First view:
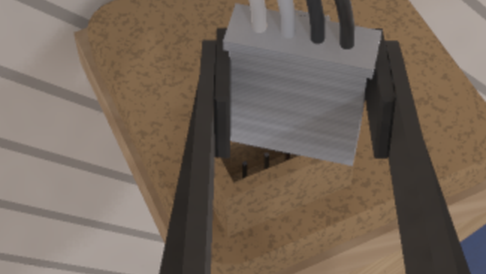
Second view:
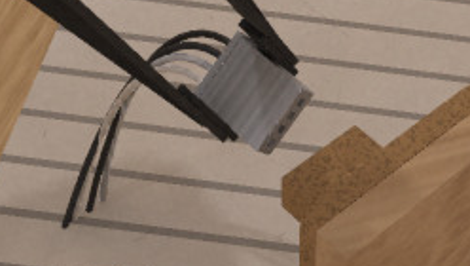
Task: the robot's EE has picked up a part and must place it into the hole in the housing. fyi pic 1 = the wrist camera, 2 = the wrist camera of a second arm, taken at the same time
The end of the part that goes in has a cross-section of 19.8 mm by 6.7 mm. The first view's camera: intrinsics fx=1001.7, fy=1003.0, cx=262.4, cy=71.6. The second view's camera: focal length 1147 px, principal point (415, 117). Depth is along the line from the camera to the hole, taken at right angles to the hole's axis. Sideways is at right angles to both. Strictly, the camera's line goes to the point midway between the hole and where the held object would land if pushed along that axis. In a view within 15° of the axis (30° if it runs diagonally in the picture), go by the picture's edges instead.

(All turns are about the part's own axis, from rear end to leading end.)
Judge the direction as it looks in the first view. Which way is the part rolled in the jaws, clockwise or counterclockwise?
Clockwise

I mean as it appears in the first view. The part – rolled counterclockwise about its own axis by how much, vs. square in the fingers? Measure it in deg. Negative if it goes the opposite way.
-14
